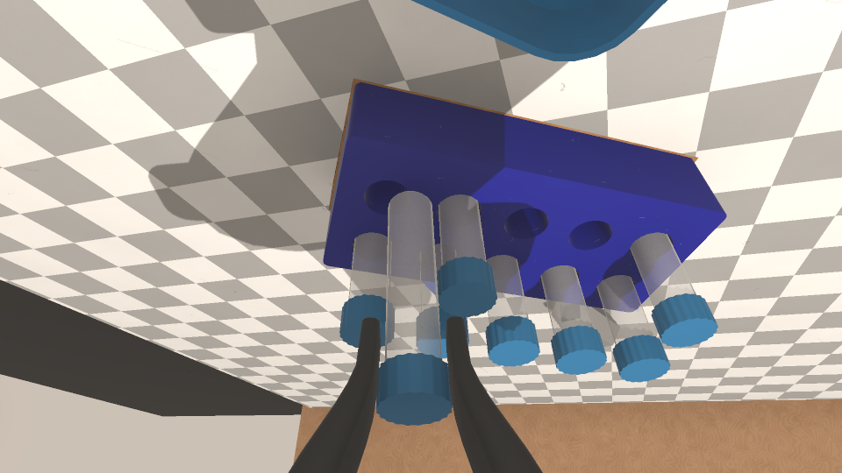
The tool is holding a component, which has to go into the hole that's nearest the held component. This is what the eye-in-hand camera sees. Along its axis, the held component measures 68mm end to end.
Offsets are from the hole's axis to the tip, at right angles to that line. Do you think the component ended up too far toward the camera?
Yes
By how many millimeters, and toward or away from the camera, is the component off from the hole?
4 mm toward the camera.
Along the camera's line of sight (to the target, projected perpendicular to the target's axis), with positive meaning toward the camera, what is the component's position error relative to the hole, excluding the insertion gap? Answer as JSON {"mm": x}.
{"mm": 4}
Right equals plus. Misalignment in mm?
8 mm
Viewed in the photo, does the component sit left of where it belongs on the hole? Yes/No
No
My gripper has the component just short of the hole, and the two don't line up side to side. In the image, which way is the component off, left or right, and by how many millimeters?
Right, 8 mm
